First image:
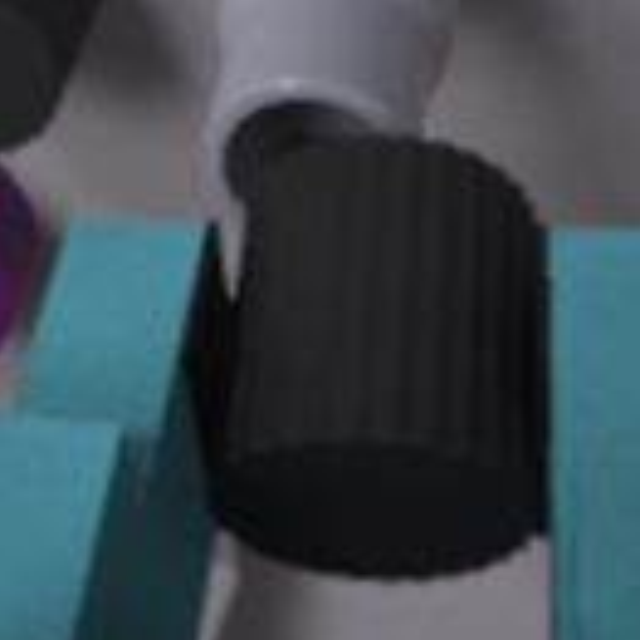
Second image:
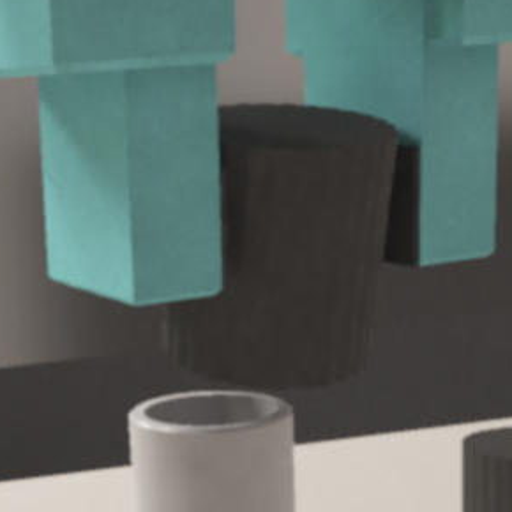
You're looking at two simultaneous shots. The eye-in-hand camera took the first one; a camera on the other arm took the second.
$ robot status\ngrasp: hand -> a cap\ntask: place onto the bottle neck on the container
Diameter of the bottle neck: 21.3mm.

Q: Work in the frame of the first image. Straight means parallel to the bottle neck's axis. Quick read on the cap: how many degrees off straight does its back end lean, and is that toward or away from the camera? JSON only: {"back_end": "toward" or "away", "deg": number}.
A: {"back_end": "away", "deg": 12.6}
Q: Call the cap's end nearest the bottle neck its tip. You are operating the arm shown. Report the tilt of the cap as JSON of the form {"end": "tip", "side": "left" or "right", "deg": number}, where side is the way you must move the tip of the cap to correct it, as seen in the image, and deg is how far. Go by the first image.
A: {"end": "tip", "side": "right", "deg": 1.9}
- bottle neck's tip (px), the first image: (310, 171)
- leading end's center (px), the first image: (392, 226)
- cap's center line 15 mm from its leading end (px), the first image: (382, 364)
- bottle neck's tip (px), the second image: (209, 409)
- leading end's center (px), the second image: (263, 348)
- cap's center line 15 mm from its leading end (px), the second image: (273, 240)
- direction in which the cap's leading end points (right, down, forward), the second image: [0.01, 0.92, 0.39]
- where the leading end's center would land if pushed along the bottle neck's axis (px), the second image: (265, 400)
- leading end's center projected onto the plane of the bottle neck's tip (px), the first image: (397, 177)
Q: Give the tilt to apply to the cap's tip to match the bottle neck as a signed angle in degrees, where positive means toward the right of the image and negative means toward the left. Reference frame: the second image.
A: +6.4°
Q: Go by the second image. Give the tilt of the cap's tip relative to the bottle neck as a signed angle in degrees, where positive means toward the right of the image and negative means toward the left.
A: -6.4°
